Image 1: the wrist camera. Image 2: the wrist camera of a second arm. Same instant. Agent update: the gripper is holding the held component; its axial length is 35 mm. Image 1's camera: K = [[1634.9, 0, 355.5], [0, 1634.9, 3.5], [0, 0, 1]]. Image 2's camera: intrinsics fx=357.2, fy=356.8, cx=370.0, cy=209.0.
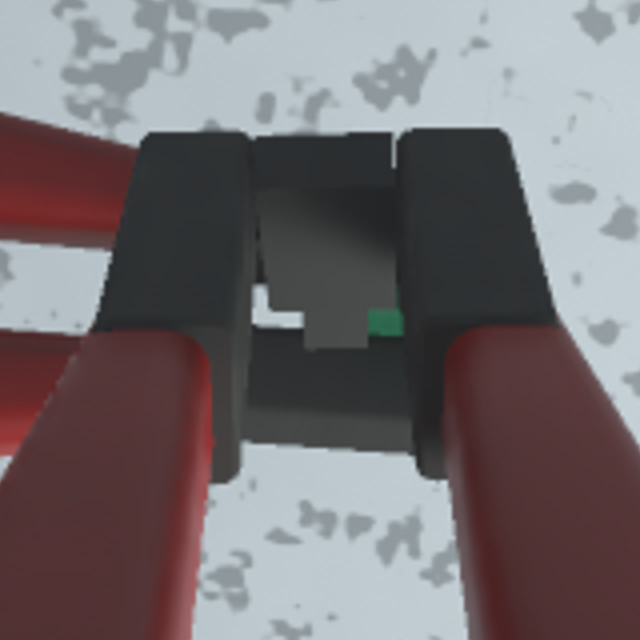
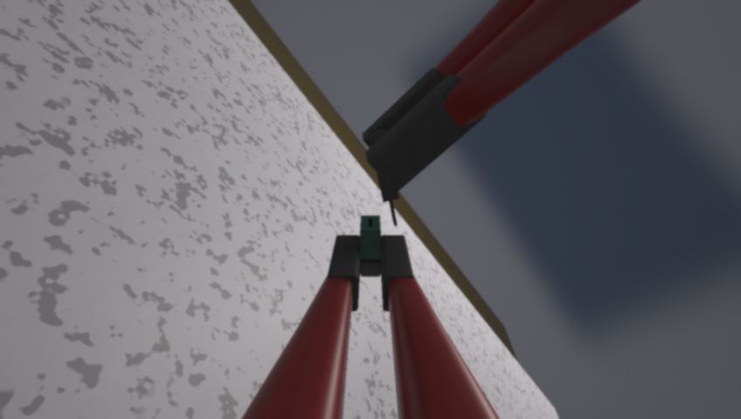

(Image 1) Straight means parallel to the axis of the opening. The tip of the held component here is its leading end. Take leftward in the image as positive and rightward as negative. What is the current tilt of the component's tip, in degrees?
-3°

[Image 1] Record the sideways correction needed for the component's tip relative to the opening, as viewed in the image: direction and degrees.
Left, 3°

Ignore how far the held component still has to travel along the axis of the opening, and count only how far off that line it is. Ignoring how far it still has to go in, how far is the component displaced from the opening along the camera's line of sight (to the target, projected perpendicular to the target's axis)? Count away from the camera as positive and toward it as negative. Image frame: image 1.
-10 mm

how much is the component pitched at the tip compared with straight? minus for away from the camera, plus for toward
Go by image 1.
+11°

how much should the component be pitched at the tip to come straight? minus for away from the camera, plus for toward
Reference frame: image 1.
-11°

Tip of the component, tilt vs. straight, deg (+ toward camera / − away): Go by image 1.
11°

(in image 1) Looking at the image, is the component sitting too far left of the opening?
Yes

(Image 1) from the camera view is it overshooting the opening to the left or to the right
to the left
